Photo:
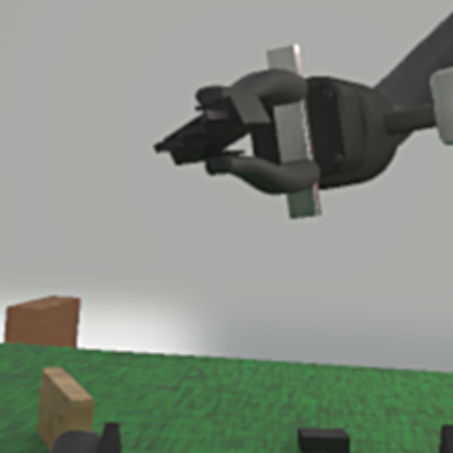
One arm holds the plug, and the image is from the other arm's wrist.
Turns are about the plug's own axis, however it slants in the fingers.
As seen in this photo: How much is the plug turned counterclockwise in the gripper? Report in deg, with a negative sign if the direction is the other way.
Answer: +20
